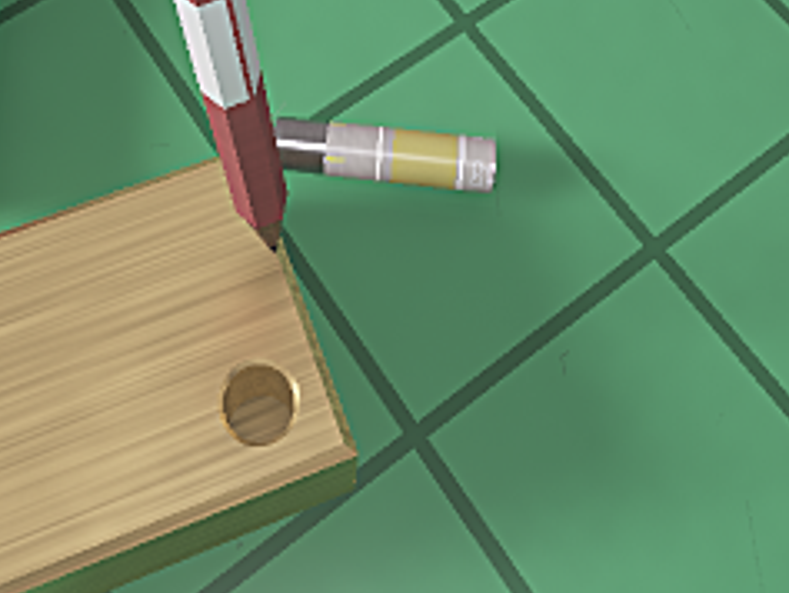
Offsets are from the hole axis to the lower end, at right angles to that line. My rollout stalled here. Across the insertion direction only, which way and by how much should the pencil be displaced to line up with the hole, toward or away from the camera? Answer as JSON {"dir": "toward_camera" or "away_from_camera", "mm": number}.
{"dir": "toward_camera", "mm": 23.6}
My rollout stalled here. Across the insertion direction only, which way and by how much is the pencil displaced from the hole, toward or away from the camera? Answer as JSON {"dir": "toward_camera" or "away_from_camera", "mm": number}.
{"dir": "away_from_camera", "mm": 23.6}
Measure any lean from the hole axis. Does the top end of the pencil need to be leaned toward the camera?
Yes
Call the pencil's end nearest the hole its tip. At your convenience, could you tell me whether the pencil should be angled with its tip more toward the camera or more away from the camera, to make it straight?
Away
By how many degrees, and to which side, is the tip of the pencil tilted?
4.4° to the right
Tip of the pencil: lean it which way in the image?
Left
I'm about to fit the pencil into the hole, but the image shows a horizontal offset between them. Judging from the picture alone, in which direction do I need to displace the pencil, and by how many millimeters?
Left, 4.6 mm.
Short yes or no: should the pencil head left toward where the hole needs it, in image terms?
Yes
